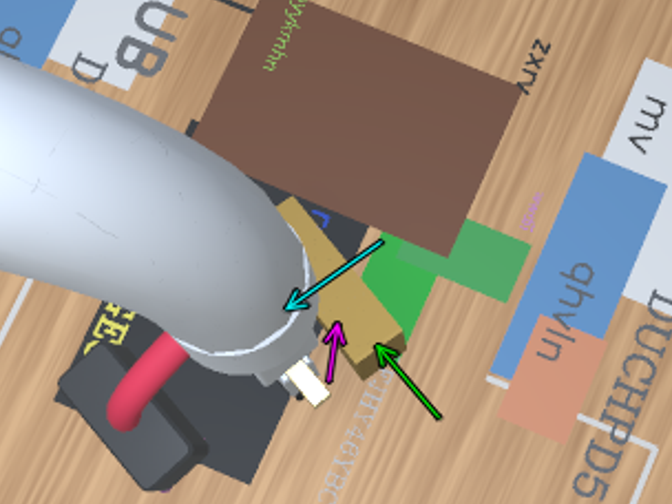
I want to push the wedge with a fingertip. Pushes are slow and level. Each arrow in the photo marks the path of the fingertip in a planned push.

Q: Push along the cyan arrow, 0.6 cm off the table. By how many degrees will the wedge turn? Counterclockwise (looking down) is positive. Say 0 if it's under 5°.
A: 52
